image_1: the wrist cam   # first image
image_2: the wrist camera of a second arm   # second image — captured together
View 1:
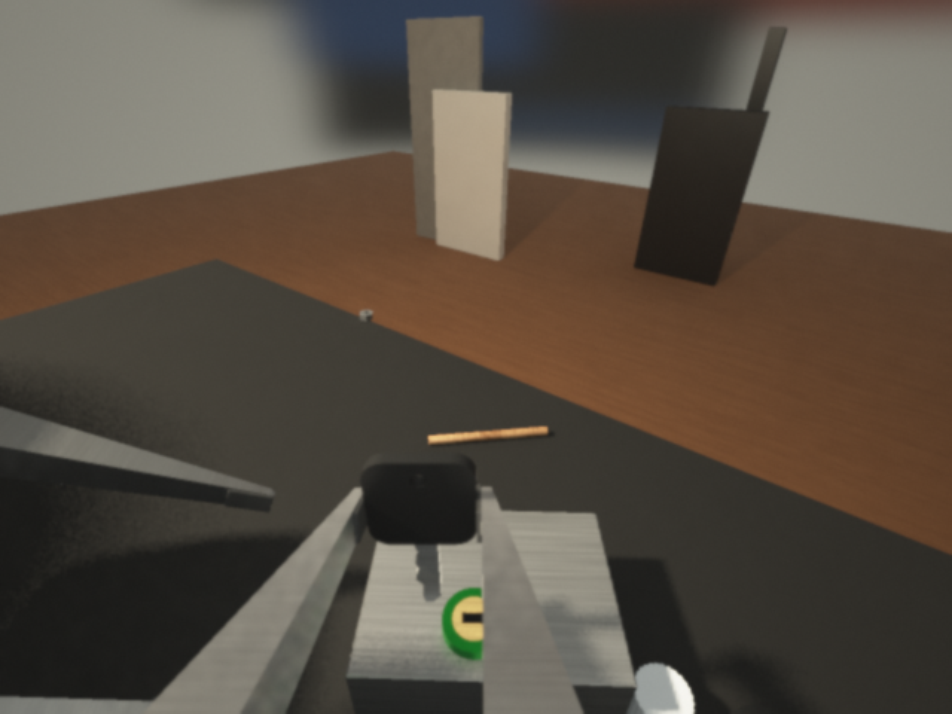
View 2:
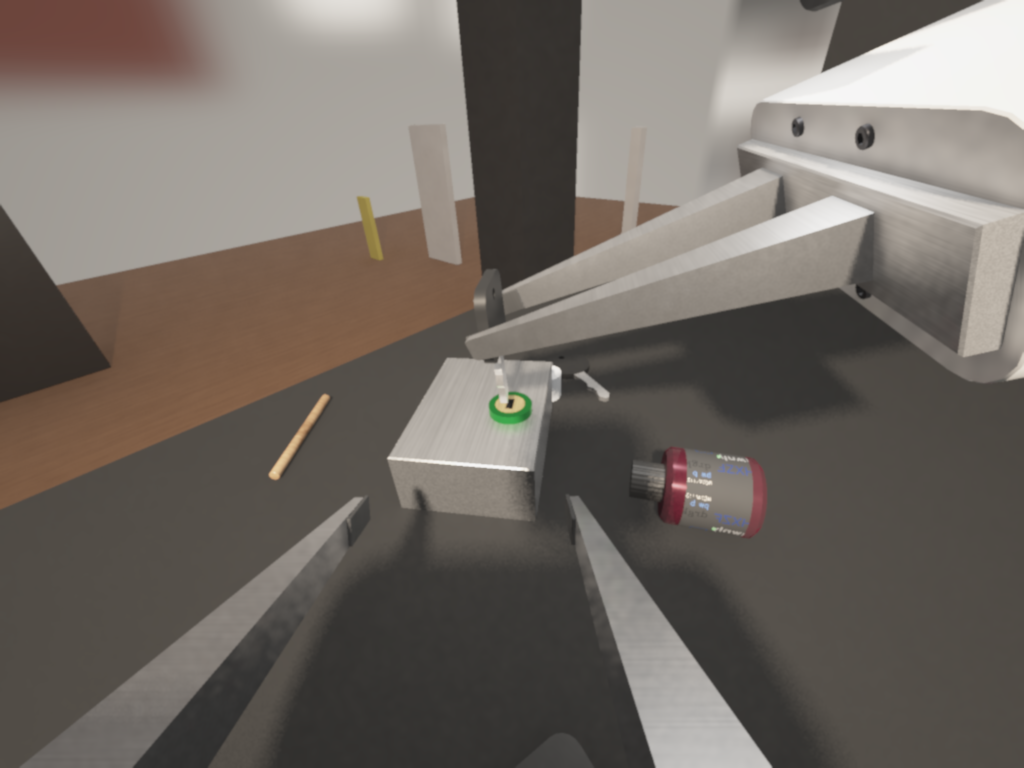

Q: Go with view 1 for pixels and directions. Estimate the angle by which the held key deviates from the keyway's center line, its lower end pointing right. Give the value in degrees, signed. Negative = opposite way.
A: 1.3
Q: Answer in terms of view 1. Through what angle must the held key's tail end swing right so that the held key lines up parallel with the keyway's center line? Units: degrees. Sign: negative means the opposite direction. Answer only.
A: 1.3
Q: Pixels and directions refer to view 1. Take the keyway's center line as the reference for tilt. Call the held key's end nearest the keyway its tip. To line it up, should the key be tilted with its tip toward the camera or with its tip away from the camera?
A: Tilt it 3.2° with its tip away from the camera.
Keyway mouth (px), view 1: [474, 618]
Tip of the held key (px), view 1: [430, 597]
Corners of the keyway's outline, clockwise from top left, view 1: [462, 612], [486, 613], [486, 623], [461, 623]
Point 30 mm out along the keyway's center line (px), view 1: [476, 555]
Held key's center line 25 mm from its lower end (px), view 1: [424, 537]
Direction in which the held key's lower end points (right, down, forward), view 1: [0.01, 0.88, 0.48]
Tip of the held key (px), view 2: [504, 401]
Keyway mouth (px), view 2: [510, 403]
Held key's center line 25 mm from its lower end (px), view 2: [496, 347]
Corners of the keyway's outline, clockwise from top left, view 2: [508, 398], [515, 399], [512, 409], [505, 408]
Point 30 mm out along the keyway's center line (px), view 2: [506, 344]
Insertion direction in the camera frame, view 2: [0.05, 0.83, 0.55]
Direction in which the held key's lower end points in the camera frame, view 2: [0.11, 0.82, 0.56]
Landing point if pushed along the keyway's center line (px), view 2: [505, 421]
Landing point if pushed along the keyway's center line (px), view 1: [431, 618]
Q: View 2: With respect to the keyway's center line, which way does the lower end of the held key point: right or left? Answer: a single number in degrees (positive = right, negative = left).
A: 3.3
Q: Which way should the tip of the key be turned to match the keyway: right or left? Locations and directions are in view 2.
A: Left
